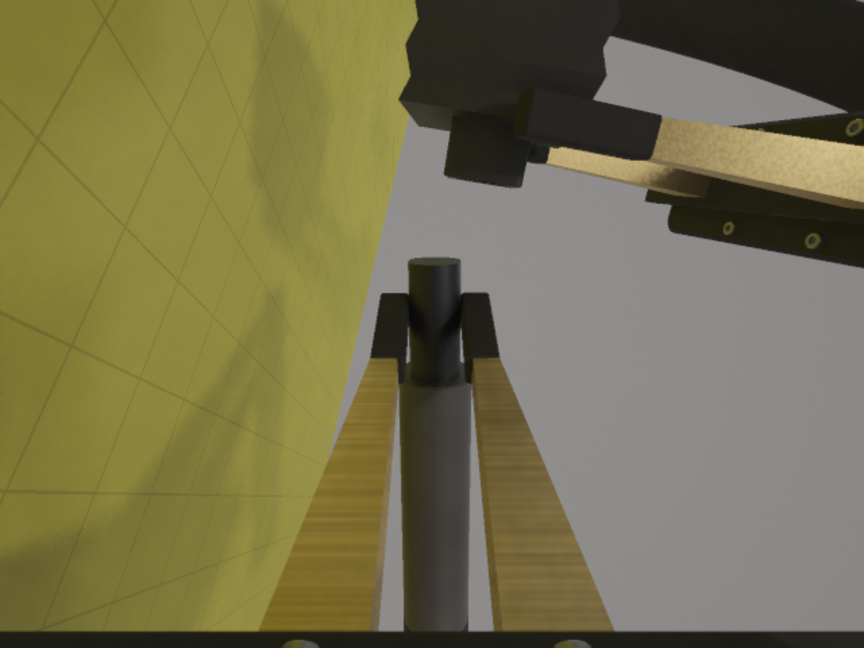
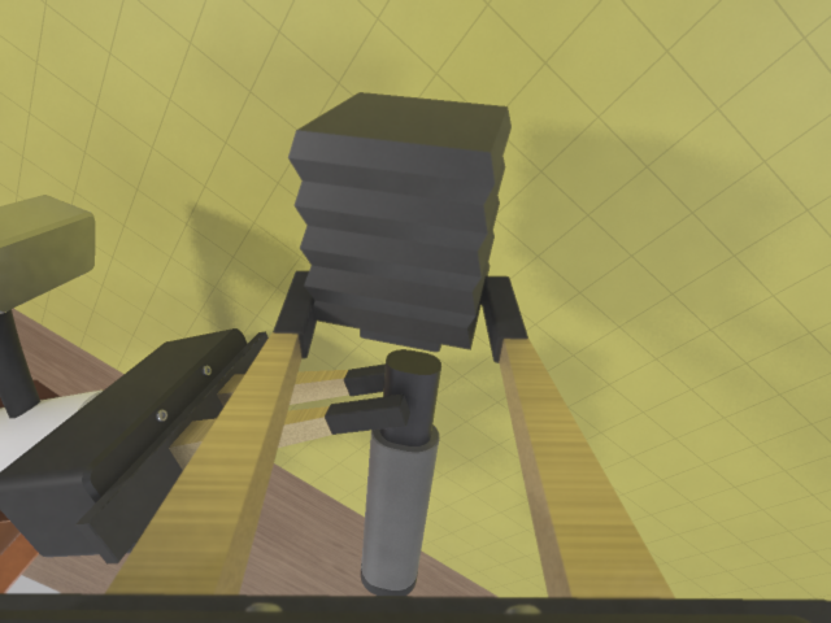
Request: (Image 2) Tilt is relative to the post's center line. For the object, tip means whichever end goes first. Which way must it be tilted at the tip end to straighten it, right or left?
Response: left

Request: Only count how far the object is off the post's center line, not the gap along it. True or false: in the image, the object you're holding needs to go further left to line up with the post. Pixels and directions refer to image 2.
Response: False

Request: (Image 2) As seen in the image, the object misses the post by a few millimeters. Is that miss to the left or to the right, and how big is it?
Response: To the left, 4 mm

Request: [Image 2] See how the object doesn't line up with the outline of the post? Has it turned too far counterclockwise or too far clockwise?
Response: clockwise

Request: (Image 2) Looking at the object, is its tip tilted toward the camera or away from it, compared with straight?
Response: away

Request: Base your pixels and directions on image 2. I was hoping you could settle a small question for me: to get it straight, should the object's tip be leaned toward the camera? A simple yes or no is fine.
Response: Yes

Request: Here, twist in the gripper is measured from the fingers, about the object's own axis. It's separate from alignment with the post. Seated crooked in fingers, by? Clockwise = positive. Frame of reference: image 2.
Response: +14°

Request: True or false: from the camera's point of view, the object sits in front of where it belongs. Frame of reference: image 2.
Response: True

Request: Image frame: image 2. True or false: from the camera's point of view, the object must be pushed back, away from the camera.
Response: True
